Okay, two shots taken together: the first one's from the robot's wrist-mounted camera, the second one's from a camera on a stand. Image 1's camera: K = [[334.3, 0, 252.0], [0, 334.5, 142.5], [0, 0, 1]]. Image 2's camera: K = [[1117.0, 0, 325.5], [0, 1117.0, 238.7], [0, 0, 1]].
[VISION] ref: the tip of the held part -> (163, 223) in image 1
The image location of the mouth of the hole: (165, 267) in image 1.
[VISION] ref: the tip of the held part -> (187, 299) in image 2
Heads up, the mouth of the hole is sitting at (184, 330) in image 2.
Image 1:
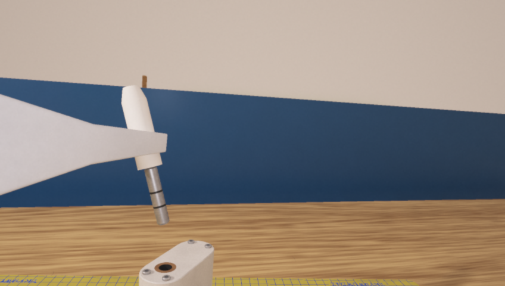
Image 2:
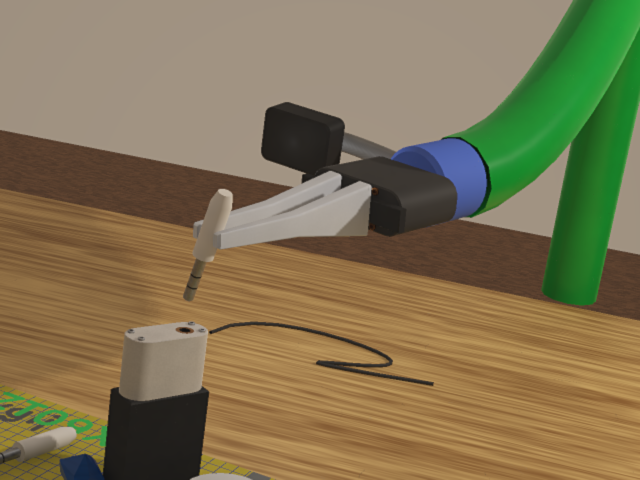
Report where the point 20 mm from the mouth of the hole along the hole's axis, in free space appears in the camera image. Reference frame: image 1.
(166, 229)

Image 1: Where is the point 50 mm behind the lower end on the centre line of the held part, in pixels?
(140, 128)

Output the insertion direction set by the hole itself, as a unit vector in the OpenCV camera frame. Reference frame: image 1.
[-0.07, 0.99, 0.13]

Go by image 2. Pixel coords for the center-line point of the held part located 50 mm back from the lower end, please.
(213, 225)

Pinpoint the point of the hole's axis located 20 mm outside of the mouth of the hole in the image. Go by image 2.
(188, 297)

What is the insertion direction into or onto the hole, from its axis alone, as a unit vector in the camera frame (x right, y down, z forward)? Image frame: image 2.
[-0.14, 0.95, 0.26]

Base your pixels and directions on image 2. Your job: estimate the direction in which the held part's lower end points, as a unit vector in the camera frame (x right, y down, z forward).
[-0.34, 0.83, 0.45]

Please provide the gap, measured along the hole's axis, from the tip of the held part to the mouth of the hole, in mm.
21.0 mm

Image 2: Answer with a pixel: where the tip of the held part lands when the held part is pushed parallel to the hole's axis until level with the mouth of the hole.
(183, 333)

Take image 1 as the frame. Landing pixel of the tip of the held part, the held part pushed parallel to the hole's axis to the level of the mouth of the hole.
(162, 262)

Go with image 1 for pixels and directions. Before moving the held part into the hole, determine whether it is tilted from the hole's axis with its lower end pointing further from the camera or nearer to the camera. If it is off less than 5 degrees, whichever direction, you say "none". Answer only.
nearer

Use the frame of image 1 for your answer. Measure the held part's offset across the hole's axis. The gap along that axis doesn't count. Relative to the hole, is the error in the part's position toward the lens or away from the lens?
Away from the lens

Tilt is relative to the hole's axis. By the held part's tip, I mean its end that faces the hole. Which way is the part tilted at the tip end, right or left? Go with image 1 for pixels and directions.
Right

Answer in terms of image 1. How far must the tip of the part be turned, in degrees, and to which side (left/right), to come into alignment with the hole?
15 degrees, left

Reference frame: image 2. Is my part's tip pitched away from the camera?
Yes.

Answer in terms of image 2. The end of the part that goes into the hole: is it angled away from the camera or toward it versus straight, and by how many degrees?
Away from the camera, 13°
